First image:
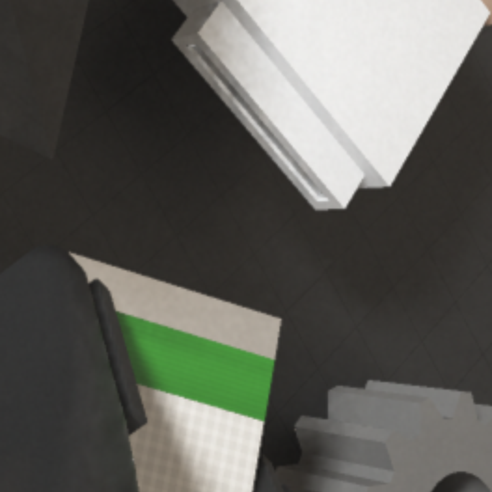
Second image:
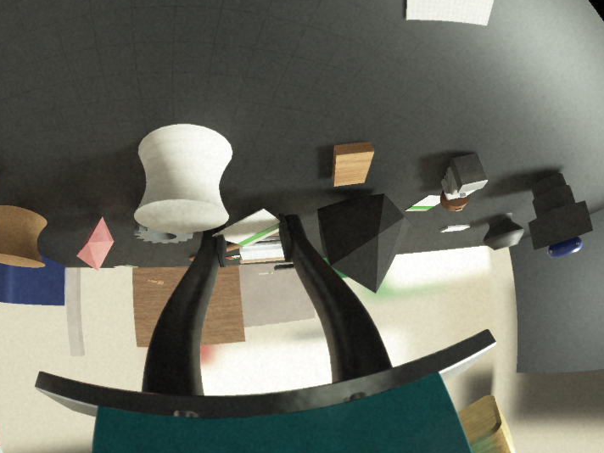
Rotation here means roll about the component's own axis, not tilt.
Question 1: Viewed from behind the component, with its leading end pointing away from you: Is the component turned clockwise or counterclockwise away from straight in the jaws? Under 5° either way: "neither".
counterclockwise
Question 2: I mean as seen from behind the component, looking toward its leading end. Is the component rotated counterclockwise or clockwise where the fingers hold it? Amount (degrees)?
15.8° counterclockwise
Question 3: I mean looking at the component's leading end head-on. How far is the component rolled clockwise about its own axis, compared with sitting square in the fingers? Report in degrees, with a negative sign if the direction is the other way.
15.8
